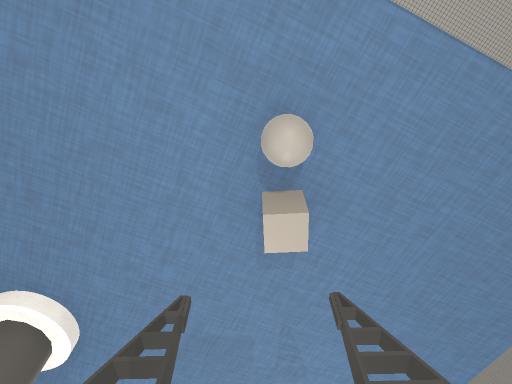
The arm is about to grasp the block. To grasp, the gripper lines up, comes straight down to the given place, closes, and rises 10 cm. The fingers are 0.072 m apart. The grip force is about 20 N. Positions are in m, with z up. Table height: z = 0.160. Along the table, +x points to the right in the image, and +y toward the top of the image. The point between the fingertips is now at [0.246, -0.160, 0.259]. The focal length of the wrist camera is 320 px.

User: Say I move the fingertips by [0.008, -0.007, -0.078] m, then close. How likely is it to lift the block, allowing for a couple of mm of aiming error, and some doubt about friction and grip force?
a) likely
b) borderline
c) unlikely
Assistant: a
